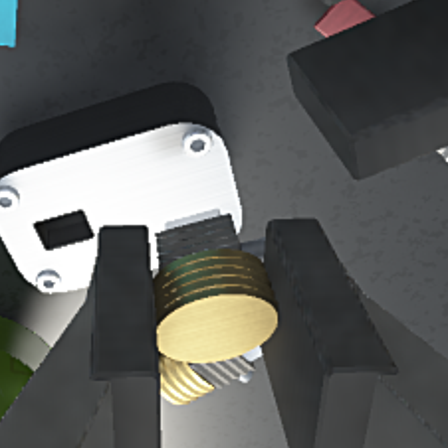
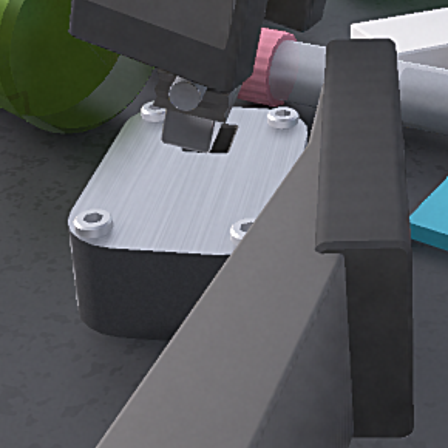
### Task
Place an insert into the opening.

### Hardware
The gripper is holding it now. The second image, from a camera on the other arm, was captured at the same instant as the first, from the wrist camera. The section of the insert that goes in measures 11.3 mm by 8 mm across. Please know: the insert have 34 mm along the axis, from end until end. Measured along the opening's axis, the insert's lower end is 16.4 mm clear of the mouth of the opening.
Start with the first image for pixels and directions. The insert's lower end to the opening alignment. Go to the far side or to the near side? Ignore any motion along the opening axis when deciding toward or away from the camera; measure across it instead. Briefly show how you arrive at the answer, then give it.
The first image: tip at (195, 231), opening at (64, 230)
The second image: tip at (192, 132), opening at (210, 137)
Let g be the gap along the axis, d the offset away from the first image's camera, and s the offset to the right in the first image
s ≈ 28.1 mm
In the first image it looks -0.2 mm out along the axis: 0.63 g + 0.77 d - 0.11 s = -0.2
In the second image it looks -3.0 mm across the axis (right is positive): -0.91 d - 0.42 s = -3.0
Solving: g = 16.4 mm, d = -9.7 mm
So: Far side
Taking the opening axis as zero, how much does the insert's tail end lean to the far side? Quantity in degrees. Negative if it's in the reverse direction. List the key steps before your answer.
Tip at (195, 231)
30 mm back along its center line: (212, 316)
If it were straight, that would be at (219, 342)
The difference has a component of 24.0 px to the near side
At about 4.04 px/mm, that's 24.0 / 4.04 = 5.9 mm
Its tail end leans asin(5.9 / 30) = 11° that way, so its tip points to the far side
So: -11
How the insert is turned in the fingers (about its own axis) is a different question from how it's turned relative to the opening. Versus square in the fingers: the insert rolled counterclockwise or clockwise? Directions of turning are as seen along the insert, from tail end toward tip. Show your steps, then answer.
Across its tip, its midline runs from (169, 237) to (222, 224)
Square in the fingers, that would run from (169, 232) to (222, 230)
So it's rolled about 15° counterclockwise
So: Counterclockwise
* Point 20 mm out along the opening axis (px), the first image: (63, 290)
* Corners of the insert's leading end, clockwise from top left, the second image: (177, 112), (221, 123), (207, 153), (161, 142)
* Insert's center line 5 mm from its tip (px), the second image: (196, 106)
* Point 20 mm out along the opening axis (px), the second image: (206, 44)
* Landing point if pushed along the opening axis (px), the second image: (196, 218)
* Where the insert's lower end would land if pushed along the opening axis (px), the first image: (185, 183)
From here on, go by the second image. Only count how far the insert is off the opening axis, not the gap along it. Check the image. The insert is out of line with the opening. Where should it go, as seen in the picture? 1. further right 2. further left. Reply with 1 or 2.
1
